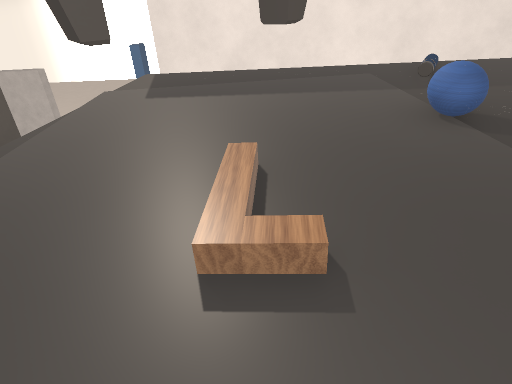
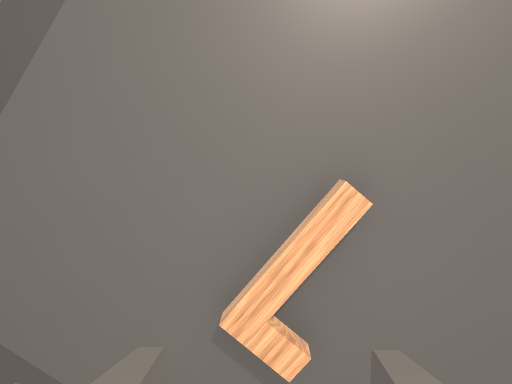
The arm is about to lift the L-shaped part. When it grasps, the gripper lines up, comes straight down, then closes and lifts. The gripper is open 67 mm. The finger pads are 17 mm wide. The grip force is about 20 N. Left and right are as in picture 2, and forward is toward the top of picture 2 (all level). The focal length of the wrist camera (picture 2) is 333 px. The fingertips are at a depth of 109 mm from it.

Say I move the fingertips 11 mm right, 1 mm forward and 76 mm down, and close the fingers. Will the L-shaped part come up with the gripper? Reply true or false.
true
